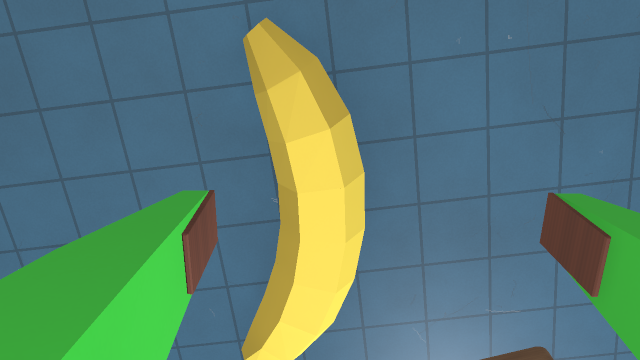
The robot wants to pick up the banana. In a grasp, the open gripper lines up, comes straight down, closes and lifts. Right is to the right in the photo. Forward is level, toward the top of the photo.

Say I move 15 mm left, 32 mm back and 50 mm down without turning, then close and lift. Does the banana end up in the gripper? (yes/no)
no
